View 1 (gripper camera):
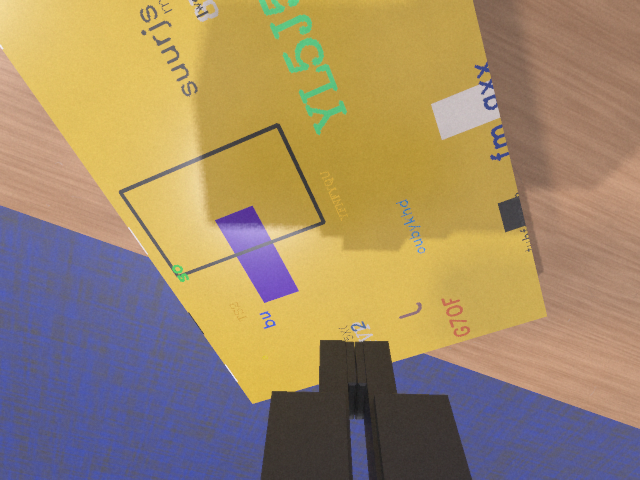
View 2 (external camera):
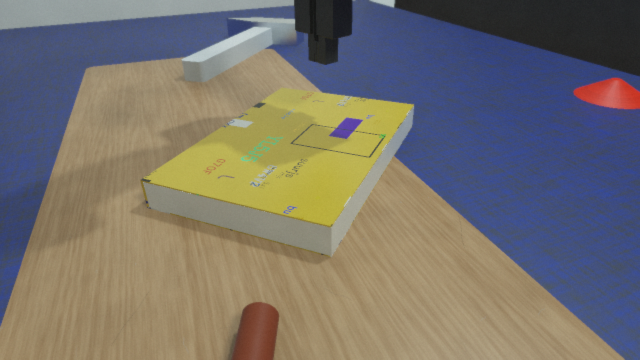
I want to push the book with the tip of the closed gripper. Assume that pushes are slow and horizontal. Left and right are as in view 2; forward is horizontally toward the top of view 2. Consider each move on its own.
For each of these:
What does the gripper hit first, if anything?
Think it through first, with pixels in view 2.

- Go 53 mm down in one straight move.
Path of the gripper's tip: (323, 60) to (324, 125)
Height above the table: 64 mm to 11 mm
After 44 mm, a finger hits the book at (316, 116).
Answer: The book

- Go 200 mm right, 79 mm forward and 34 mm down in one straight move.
Path of the gripper's tip: (323, 60) to (533, 70)
Height above the table: 64 mm to 30 mm
Nothing is in the way.
Answer: Nothing
